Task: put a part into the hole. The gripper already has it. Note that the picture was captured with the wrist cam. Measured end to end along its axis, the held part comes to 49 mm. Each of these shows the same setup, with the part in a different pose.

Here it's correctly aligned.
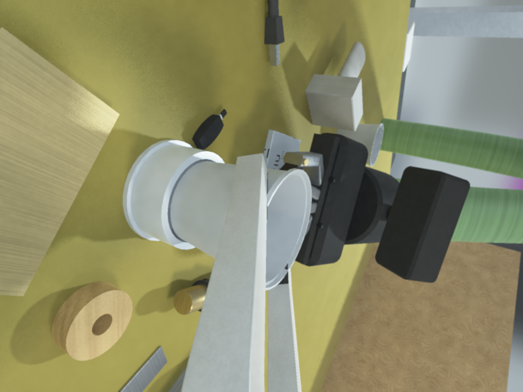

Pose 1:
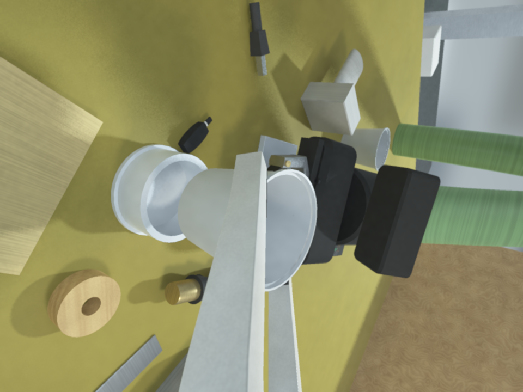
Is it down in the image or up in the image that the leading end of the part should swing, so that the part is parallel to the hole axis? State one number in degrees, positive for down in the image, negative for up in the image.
0
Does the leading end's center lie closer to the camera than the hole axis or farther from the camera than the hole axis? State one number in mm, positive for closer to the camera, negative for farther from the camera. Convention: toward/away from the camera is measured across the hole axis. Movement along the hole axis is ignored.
-2.2
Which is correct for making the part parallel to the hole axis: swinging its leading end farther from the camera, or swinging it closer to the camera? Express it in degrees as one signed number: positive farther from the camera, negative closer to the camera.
-6

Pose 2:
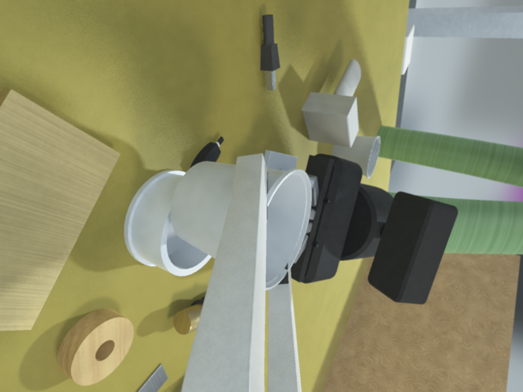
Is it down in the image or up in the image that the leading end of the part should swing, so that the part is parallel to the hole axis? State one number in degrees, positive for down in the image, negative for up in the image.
0
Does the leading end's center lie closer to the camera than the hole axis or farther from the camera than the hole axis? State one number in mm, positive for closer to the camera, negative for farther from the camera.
+9.4
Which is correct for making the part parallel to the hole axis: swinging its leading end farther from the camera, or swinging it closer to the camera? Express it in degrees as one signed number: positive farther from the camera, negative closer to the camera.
0

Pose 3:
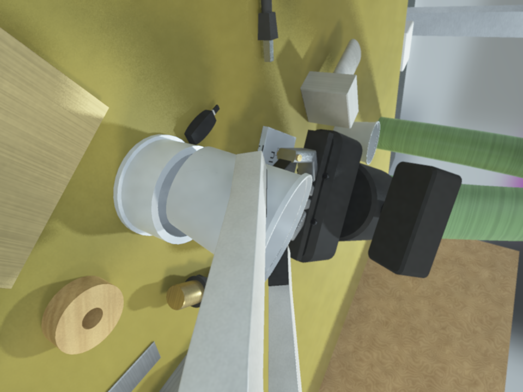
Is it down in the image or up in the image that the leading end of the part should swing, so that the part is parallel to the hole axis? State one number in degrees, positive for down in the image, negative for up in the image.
+8
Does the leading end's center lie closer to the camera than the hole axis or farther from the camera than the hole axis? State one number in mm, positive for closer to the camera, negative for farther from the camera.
+6.8
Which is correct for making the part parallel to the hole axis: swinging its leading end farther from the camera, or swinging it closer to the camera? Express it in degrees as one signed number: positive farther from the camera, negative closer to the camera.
+12

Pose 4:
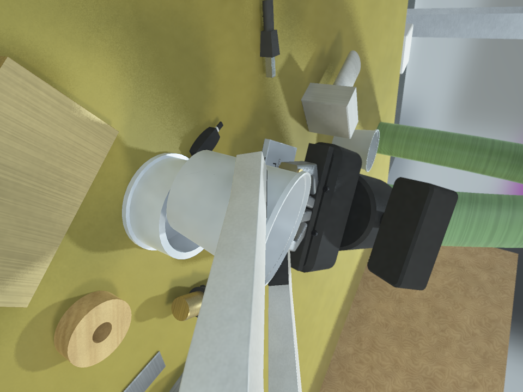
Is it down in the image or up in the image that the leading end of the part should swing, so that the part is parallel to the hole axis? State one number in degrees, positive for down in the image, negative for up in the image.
+5
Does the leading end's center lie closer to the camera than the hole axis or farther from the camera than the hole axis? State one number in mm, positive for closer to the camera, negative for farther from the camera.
+13.0
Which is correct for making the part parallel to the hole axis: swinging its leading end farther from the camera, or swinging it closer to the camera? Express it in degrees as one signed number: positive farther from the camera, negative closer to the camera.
+10

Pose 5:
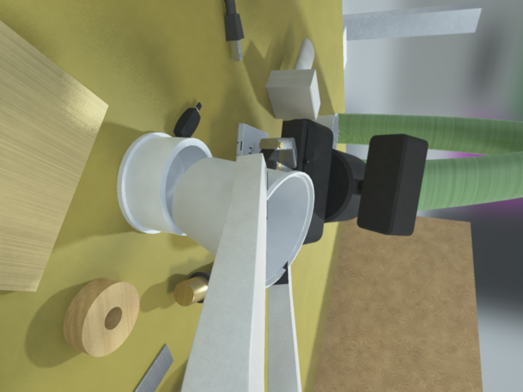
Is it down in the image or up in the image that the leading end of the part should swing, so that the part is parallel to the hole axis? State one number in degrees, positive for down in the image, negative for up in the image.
+13
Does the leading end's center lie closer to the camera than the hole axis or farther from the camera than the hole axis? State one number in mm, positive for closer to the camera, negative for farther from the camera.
+0.9
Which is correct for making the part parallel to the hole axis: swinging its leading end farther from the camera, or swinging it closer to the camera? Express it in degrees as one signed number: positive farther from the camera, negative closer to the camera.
-10

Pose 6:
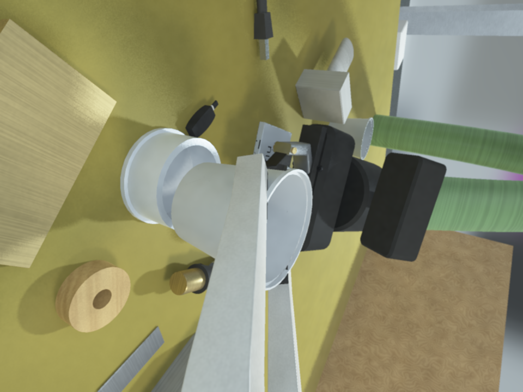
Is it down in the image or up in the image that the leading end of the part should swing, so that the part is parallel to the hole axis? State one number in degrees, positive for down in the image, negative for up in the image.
0
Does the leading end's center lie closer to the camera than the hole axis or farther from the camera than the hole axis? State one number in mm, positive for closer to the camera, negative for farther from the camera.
+4.4
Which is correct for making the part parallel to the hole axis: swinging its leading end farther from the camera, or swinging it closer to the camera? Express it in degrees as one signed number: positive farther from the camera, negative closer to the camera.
-2

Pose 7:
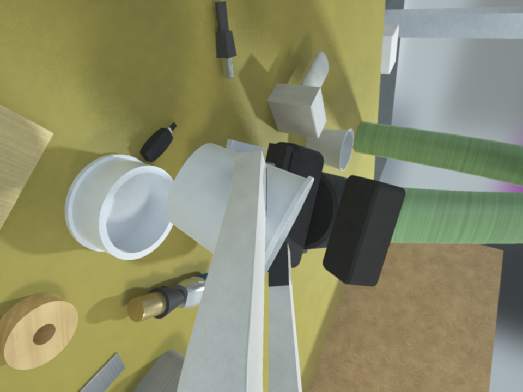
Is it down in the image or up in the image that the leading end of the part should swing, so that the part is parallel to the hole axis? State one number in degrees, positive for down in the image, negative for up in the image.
+10
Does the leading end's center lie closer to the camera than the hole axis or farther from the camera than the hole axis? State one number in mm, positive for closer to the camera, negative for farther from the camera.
+7.6
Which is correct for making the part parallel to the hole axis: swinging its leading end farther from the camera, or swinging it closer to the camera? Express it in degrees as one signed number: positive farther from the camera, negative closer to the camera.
+18
